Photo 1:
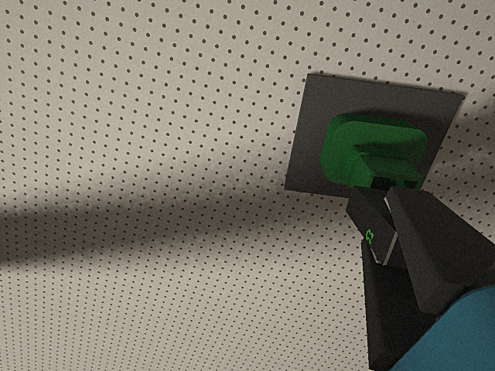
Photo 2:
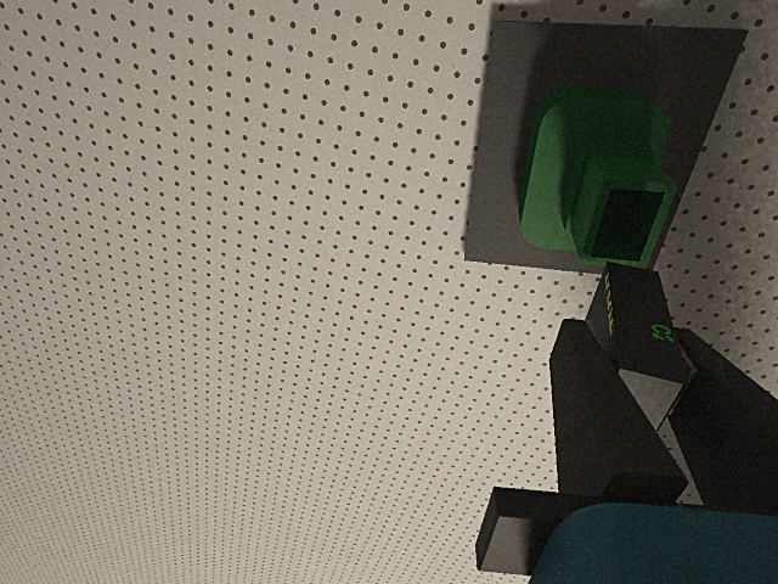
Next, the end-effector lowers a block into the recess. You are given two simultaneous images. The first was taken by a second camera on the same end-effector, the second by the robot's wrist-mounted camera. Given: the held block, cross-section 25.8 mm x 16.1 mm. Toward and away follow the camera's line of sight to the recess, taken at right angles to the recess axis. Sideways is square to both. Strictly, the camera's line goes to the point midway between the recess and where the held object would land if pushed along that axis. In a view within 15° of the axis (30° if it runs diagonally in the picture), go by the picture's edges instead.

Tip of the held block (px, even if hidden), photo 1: [370, 201]
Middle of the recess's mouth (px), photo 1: [391, 191]
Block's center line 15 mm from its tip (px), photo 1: [381, 212]
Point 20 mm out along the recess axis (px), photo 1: [404, 208]
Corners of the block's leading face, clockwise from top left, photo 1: [353, 186], [395, 193], [386, 215], [346, 209]
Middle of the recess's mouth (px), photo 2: [625, 226]
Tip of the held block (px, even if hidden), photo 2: [619, 296]
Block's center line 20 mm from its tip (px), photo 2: [623, 329]
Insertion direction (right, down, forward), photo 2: [0.17, -0.56, 0.81]
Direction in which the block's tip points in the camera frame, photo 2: [0.32, -0.53, 0.79]
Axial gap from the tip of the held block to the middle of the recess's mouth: 17 mm
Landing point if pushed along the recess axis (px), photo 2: [608, 270]
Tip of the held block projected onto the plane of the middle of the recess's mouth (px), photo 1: [361, 186]
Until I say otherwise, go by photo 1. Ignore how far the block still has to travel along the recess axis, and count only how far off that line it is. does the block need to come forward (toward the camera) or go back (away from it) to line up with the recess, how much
back, 14 mm
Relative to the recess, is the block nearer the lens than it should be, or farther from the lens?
Nearer
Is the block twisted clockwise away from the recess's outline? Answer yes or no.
Yes
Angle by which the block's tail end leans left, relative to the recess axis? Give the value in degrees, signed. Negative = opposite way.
-7
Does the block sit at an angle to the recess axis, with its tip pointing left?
Yes
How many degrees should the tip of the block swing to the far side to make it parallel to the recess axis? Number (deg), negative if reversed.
-6
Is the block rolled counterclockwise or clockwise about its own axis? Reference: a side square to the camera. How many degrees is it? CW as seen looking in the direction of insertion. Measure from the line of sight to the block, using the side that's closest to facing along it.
35° counterclockwise
